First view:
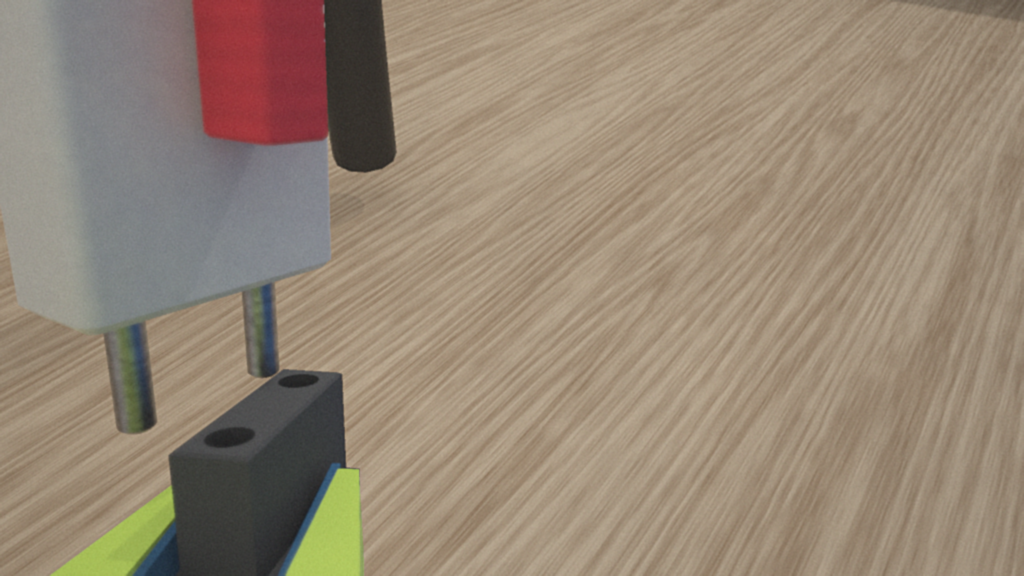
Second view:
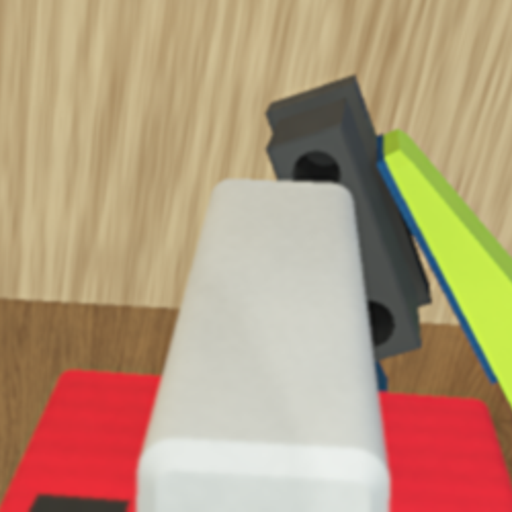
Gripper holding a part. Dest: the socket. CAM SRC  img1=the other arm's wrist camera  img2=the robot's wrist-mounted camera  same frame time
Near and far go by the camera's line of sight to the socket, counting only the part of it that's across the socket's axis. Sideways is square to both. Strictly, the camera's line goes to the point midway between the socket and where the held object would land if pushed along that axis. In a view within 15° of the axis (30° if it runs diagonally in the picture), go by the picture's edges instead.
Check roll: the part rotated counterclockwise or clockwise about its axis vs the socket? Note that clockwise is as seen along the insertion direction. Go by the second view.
Clockwise
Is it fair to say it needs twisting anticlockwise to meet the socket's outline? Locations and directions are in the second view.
Yes
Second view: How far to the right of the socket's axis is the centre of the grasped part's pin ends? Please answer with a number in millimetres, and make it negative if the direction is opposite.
-6.7
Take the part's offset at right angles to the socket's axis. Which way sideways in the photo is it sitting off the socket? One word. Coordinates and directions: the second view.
left
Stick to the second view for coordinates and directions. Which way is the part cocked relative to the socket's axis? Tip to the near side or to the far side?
Near side
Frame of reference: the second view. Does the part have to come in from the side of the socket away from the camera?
Yes
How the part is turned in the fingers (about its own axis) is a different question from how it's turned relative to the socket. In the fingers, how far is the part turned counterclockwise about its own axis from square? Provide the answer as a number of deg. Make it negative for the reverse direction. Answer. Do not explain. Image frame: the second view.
1.1
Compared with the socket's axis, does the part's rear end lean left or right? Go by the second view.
Right
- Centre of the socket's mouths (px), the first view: (267, 406)
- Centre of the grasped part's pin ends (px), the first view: (206, 398)
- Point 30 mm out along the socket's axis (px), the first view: (251, 175)
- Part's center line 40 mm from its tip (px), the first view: (176, 81)
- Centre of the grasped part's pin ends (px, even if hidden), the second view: (279, 277)
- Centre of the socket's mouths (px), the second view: (343, 249)
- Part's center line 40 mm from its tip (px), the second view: (266, 485)
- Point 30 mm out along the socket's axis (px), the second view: (330, 360)
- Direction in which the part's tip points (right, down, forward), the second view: [0.03, -0.17, 0.98]
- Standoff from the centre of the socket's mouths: 0.8 mm
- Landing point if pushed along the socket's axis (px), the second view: (280, 274)
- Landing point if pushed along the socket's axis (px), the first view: (206, 403)
